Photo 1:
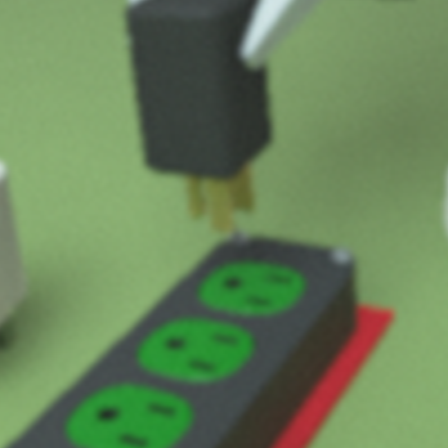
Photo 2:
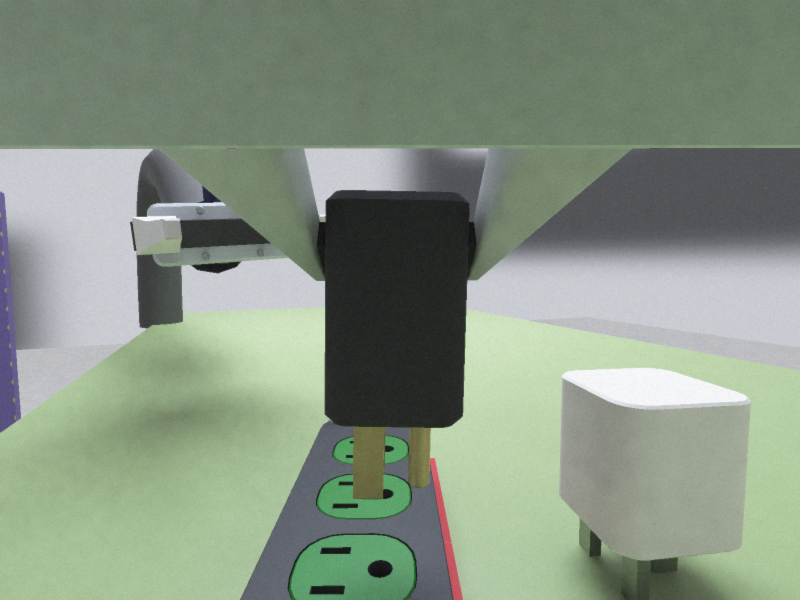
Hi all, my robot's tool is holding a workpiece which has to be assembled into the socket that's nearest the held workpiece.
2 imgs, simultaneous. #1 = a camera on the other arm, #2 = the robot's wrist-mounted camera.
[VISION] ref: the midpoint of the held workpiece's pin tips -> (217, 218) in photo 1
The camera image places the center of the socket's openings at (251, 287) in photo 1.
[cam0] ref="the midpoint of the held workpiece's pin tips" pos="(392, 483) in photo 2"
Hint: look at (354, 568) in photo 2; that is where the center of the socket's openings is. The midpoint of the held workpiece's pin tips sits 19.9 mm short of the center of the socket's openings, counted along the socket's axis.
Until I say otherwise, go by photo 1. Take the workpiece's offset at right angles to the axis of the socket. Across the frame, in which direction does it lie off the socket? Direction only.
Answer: left
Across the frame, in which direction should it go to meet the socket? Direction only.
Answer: right
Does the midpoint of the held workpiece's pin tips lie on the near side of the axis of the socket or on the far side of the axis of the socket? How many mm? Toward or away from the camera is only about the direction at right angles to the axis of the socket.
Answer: 4 mm to the far side
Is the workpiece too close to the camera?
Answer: No.
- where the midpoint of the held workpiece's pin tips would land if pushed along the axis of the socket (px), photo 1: (223, 282)
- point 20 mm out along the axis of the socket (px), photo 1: (247, 222)
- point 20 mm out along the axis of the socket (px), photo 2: (353, 484)
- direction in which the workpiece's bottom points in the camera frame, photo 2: [-0.02, 1.00, 0.08]
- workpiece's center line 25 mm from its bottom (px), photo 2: (394, 374)
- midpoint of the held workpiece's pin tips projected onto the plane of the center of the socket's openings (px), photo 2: (393, 567)
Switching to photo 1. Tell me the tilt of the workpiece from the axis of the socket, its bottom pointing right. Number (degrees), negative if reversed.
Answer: +1
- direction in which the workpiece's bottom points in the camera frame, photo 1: [0.10, 0.91, 0.41]
